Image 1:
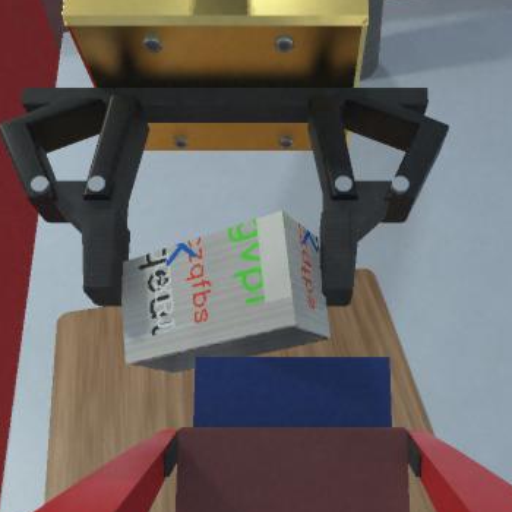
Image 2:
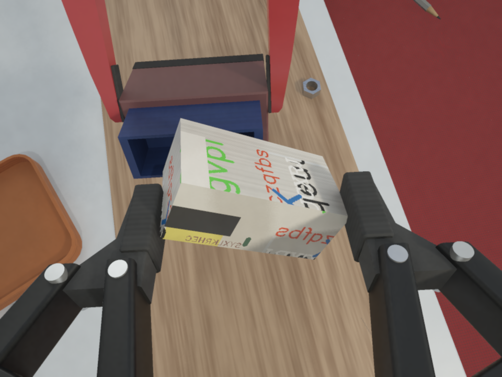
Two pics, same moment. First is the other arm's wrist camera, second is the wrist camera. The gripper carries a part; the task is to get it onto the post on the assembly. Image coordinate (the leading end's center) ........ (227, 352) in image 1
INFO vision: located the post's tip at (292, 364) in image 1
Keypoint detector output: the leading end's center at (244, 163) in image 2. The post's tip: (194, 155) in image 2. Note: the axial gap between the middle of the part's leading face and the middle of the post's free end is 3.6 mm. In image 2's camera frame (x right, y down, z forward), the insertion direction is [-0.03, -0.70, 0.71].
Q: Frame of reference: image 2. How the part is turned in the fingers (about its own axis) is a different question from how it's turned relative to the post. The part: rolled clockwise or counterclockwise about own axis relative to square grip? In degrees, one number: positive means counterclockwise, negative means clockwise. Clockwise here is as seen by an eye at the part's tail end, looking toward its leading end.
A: -26.1
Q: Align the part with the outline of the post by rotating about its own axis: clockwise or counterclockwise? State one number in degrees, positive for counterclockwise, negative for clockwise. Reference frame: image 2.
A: 26.1
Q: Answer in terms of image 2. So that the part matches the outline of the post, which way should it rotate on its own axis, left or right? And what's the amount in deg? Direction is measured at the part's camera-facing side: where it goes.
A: 26.1 degrees left
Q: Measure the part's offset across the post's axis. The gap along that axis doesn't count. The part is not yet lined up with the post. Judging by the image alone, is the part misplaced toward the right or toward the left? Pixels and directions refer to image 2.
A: Toward the right
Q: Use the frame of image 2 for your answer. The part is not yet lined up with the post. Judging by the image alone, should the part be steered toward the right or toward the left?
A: Toward the left
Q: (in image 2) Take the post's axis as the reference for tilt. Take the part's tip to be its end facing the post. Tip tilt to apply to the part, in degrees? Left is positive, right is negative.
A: -6.4°
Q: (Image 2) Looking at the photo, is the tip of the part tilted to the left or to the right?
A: To the left.
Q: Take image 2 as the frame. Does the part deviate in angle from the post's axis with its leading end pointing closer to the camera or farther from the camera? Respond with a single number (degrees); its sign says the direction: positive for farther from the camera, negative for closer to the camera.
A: 1.3
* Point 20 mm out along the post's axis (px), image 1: (292, 290)
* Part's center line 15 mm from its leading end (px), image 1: (222, 297)
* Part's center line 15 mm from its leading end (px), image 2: (251, 194)
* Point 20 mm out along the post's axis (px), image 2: (189, 197)
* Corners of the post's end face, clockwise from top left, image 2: (117, 137), (262, 128), (263, 171), (133, 178)
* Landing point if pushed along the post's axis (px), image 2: (244, 156)
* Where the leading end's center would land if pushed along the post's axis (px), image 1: (227, 365)
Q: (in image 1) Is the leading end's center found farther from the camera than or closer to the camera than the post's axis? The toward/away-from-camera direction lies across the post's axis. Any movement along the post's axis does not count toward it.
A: Farther
